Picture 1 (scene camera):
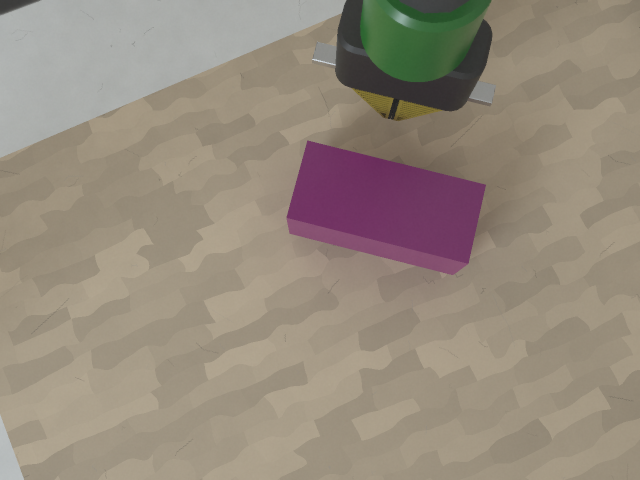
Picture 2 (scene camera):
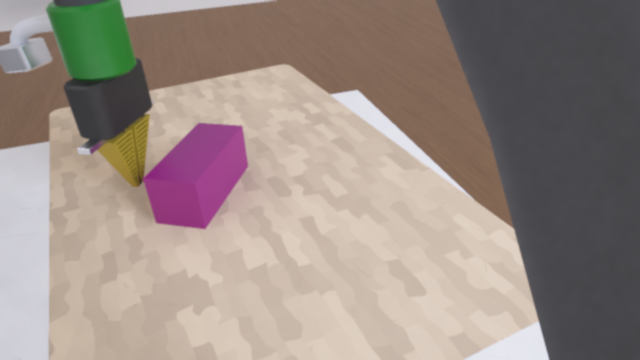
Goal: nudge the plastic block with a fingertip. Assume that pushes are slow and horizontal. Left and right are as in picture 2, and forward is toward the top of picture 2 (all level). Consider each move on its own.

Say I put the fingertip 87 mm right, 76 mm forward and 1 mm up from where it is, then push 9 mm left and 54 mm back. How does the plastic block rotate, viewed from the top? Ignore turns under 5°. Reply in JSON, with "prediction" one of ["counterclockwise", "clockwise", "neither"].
{"prediction": "neither"}

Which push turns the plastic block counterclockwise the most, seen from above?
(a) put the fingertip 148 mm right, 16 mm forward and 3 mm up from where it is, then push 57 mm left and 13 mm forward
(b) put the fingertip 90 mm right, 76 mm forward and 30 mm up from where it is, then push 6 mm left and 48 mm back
(a)

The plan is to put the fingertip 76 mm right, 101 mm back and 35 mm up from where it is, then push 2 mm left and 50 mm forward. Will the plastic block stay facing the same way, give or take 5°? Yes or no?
Yes

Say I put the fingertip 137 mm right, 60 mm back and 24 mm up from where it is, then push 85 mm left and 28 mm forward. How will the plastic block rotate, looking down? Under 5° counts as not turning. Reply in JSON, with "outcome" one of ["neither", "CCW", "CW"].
{"outcome": "CW"}

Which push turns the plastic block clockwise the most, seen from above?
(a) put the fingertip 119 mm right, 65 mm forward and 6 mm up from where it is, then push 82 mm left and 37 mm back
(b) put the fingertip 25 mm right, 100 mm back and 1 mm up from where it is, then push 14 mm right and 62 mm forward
(b)

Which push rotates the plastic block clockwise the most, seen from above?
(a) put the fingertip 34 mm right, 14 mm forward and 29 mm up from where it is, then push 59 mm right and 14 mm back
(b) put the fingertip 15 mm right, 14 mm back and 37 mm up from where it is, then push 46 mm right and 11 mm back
(a)

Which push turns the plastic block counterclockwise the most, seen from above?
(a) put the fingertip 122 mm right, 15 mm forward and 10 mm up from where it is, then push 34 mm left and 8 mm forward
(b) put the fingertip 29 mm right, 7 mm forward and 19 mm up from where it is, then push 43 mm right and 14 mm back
(a)

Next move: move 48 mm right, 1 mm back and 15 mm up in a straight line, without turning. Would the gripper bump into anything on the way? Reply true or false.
true
